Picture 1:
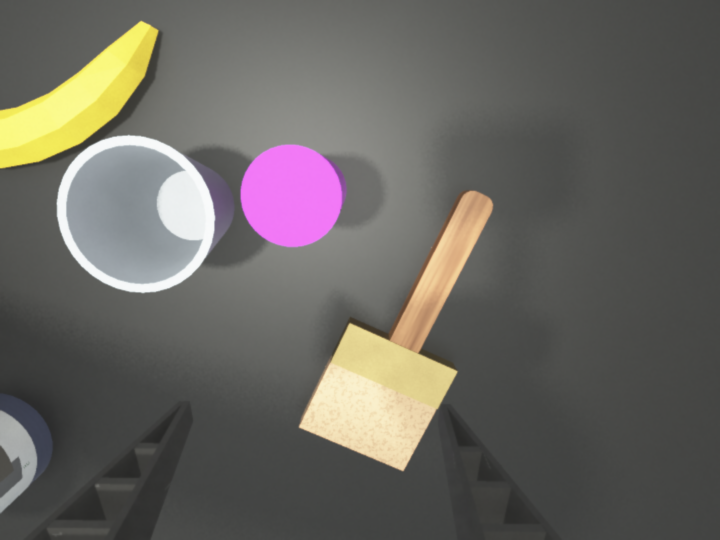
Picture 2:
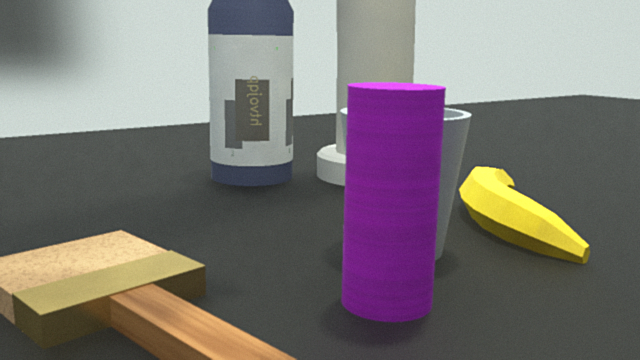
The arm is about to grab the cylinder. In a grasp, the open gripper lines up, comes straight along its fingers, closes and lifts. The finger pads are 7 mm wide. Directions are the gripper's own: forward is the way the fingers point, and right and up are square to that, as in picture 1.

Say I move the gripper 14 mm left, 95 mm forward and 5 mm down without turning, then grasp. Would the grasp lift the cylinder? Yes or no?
No

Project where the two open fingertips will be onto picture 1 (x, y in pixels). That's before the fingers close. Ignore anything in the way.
[228, 269] and [375, 271]
